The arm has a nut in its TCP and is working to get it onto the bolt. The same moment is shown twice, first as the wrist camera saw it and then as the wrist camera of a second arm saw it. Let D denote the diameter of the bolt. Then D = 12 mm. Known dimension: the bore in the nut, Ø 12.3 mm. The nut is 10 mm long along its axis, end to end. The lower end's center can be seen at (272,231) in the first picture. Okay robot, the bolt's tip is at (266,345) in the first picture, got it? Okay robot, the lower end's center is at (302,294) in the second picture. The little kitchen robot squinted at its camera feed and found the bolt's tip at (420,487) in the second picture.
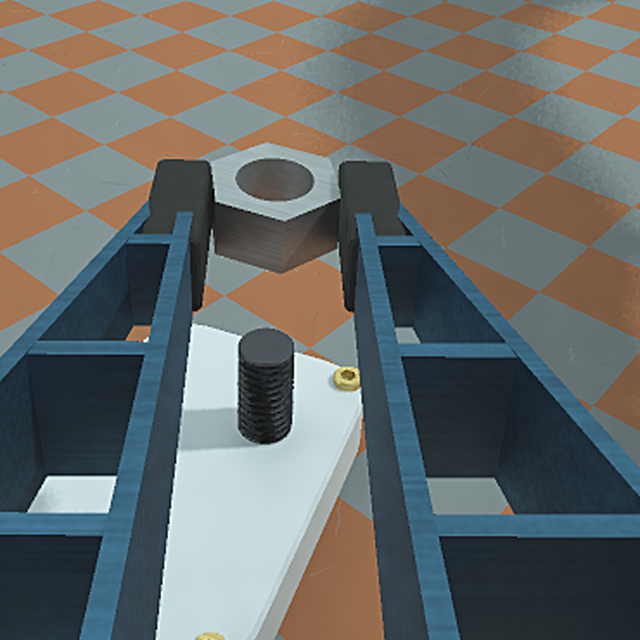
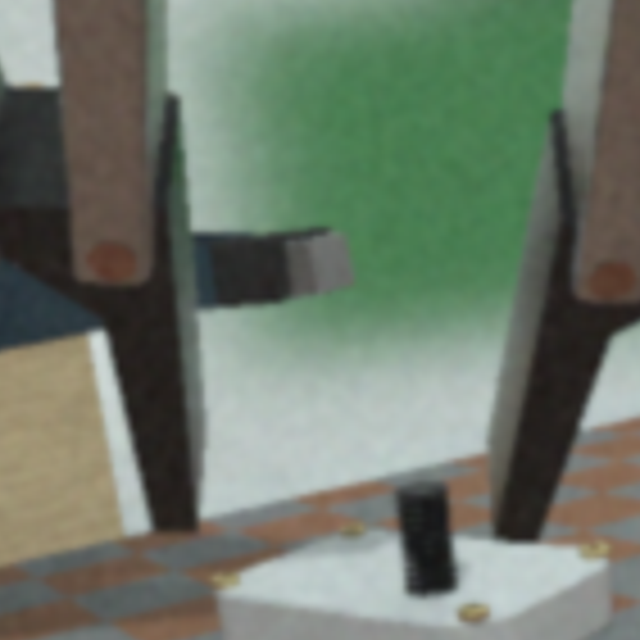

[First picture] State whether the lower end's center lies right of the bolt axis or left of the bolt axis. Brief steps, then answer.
Lower end at (272,231), bolt at (266,345)
Gap along the axis ≈ 41.3 mm
Pushed straight on, it lands at (269,418)
Its miss has a component of 3.9 px right
Scale that way ≈ 5.15 px/mm
Offset = 3.9 / 5.15 = 0.8 mm
Answer: Right
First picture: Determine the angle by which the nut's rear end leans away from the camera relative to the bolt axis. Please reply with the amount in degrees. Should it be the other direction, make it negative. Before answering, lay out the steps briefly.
Lower end at (272,231)
10 mm back along its center line: (275,180)
If it were straight, that would be at (273,178)
The difference has a component of 1.6 px toward the camera
At about 3.26 px/mm, that's 1.6 / 3.26 = 0.5 mm
Its rear end leans asin(0.5 / 10) = 3° that way, so its lower end points away from the camera
Answer: -3
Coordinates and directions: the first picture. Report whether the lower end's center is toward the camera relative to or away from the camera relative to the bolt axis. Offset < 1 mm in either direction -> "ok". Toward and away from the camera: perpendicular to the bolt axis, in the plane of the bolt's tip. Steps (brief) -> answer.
The first picture: lower end at (272,231), bolt at (266,345)
The second picture: lower end at (302,294), bolt at (420,487)
Let g be the gap along the axis, d the offset away from the first picture's camera, and s the offset to the right in the first picture
s ≈ 0.8 mm
In the first picture it looks 18.0 mm out along the axis: 0.76 g + 0.65 d = 18.0
In the second picture it looks -19.5 mm across the axis (right is positive): 0.96 d - 0.29 s = -19.5
Solving: g = 40.9 mm, d = -20.1 mm
Answer: Toward
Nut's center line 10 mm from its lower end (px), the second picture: (292,243)
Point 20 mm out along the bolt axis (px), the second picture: (409,390)
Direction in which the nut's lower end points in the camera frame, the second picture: [0.18, 0.93, 0.32]
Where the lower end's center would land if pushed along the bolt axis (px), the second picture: (328,492)
